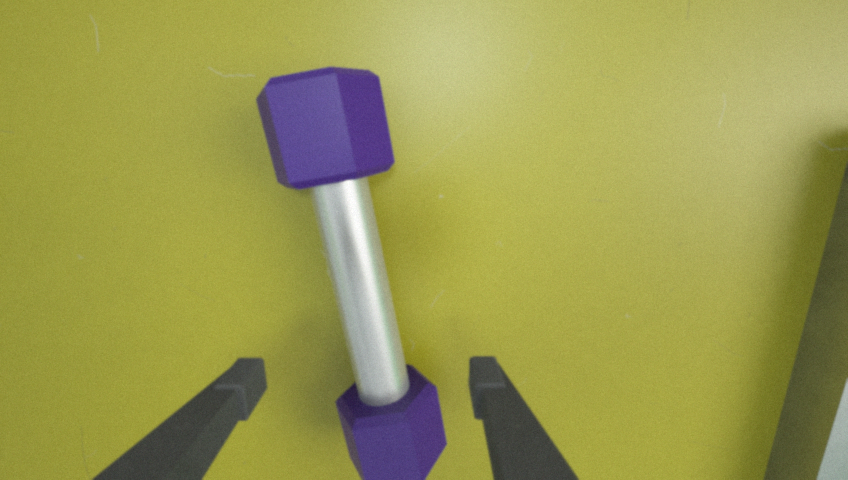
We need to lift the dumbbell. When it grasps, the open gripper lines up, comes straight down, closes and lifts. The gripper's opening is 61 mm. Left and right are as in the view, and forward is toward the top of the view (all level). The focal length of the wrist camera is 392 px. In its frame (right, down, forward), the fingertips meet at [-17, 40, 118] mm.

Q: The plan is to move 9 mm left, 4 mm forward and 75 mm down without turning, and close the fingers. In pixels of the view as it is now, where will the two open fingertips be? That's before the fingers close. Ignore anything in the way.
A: [307, 276] and [433, 275]

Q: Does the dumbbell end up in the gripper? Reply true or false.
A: true

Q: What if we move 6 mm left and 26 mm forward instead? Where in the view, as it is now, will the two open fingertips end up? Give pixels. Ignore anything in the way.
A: [237, 293] and [451, 292]

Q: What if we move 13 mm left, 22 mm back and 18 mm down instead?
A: [257, 398] and [426, 397]

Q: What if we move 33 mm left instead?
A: [157, 373] and [359, 372]

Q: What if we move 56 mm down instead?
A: [316, 298] and [454, 298]
